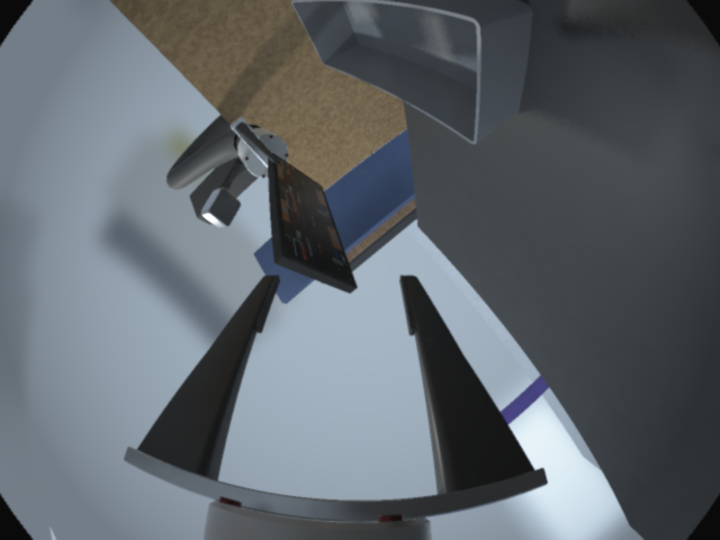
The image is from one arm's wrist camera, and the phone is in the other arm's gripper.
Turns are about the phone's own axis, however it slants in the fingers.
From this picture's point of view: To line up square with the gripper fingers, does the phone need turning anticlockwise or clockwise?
clockwise
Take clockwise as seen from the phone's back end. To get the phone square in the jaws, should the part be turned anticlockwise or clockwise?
anticlockwise
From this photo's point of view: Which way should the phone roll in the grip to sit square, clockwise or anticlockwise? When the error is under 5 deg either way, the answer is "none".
clockwise
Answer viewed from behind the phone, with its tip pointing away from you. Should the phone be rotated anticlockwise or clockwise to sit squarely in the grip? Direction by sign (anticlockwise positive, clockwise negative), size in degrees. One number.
15
